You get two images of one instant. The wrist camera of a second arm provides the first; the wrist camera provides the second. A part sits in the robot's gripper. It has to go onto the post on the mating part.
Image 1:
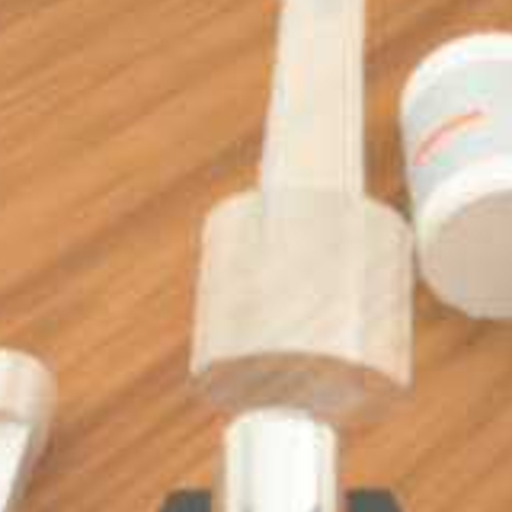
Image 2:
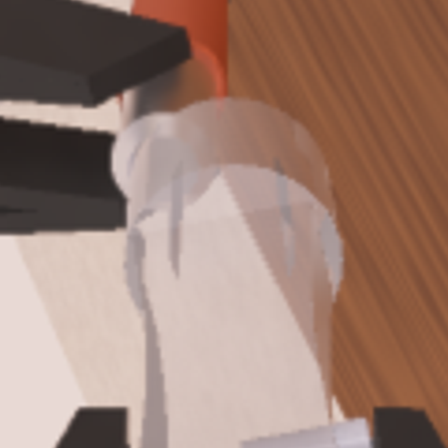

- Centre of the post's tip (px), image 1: [279, 422]
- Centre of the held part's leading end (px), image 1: [298, 393]
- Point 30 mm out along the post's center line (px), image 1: [278, 155]
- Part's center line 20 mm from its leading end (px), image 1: [309, 224]
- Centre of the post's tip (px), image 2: [163, 168]
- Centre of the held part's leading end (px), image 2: [229, 190]
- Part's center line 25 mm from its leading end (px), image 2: [235, 294]
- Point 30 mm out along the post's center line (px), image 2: [153, 272]
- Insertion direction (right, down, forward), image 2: [-0.03, -0.38, 0.92]
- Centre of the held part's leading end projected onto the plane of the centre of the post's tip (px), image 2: [229, 172]
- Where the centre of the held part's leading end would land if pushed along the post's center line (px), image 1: [298, 445]
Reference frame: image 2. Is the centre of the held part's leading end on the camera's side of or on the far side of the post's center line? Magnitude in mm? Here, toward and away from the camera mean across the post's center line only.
0.0 mm
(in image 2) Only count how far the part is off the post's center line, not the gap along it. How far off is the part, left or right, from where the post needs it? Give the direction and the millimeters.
7.7 mm right
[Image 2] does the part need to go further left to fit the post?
yes
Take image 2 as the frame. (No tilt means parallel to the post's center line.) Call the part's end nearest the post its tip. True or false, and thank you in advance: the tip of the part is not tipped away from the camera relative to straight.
True
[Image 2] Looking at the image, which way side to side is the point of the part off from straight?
Left
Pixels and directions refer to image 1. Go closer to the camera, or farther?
Closer.
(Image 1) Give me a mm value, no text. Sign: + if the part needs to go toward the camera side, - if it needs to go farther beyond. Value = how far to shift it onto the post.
7.4
